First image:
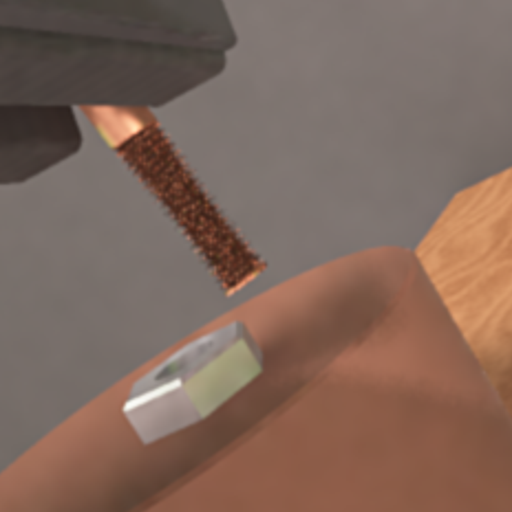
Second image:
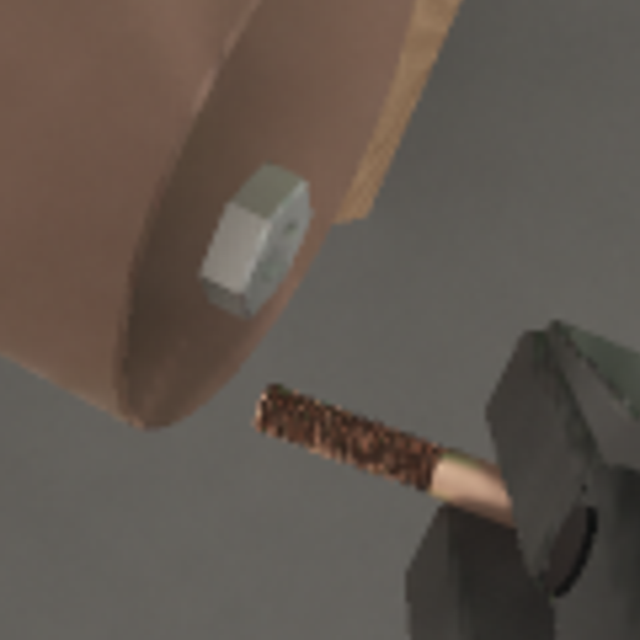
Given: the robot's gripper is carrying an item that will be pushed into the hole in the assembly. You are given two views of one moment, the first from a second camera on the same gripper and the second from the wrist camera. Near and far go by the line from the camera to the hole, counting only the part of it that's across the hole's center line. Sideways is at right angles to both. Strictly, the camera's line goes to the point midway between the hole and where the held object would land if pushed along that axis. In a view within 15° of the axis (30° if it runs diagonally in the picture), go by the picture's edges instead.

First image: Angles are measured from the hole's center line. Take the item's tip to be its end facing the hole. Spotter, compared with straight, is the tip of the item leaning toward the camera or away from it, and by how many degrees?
Toward the camera, 5°
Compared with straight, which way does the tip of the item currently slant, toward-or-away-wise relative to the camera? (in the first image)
Toward the camera
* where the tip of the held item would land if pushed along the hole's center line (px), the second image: (216, 381)
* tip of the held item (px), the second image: (264, 406)
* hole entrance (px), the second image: (279, 252)
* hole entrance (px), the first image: (184, 360)
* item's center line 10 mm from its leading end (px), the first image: (168, 177)
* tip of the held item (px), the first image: (247, 280)
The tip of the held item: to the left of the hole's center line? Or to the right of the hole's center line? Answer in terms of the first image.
right
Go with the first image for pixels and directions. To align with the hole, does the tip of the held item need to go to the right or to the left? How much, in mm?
7 mm left
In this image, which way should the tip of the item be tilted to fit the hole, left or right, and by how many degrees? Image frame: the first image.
Left, 5 degrees
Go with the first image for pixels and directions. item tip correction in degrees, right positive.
-5
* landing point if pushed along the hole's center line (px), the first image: (275, 325)
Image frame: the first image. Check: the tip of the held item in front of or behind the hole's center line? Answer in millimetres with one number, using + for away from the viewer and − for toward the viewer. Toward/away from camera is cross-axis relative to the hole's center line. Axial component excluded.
-8
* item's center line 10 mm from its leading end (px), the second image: (387, 452)
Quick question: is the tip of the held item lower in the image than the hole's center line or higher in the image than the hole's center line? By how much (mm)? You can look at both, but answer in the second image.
11 mm lower
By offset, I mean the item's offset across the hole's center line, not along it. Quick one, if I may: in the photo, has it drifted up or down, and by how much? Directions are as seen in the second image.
Down, 11 mm
